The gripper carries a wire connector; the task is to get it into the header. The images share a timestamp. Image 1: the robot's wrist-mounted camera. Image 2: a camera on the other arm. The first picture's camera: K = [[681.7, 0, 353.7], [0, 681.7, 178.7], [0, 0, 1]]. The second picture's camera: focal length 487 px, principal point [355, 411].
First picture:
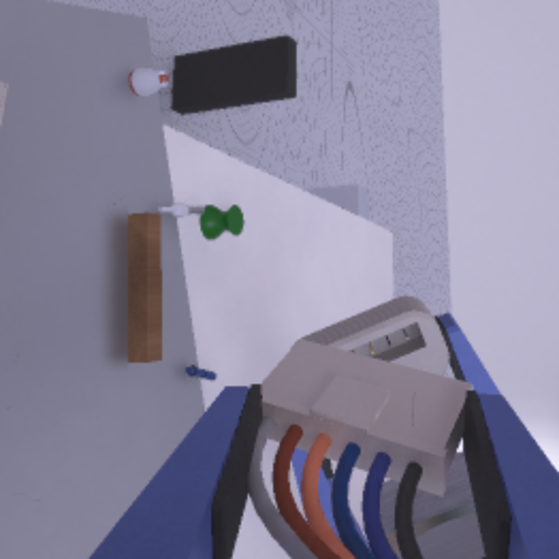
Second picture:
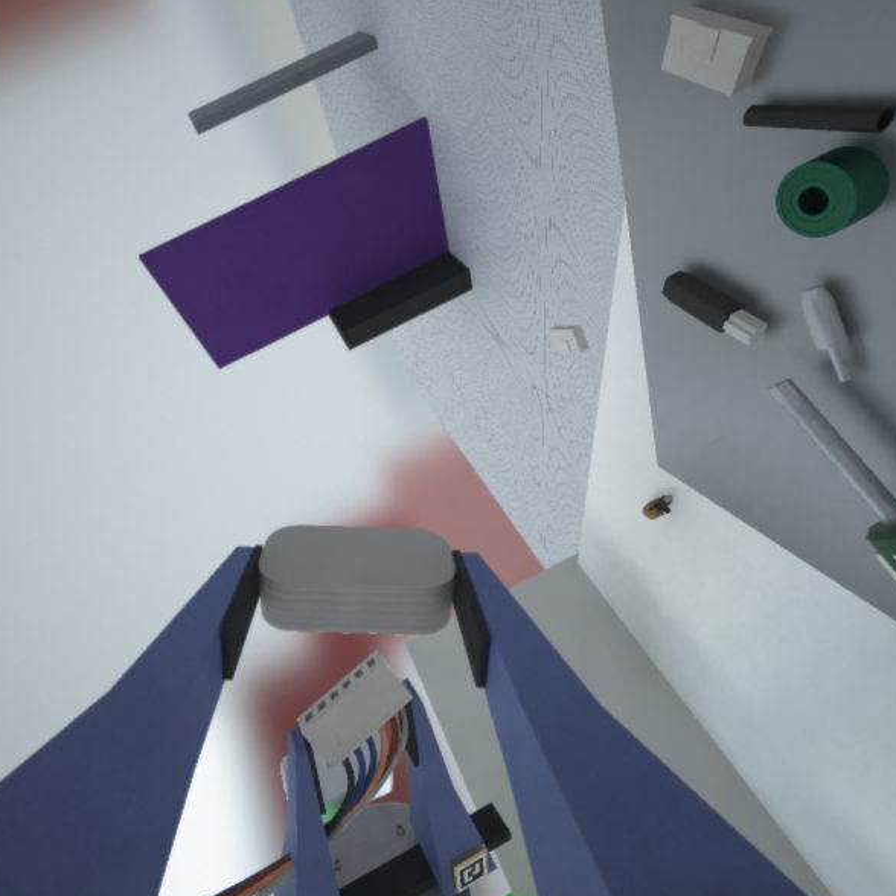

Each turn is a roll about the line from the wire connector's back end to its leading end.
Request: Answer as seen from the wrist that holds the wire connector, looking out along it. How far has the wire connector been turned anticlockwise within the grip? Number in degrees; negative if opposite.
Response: 2
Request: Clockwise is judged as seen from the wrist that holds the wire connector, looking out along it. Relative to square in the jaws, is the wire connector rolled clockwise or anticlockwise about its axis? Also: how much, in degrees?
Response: 2° anticlockwise
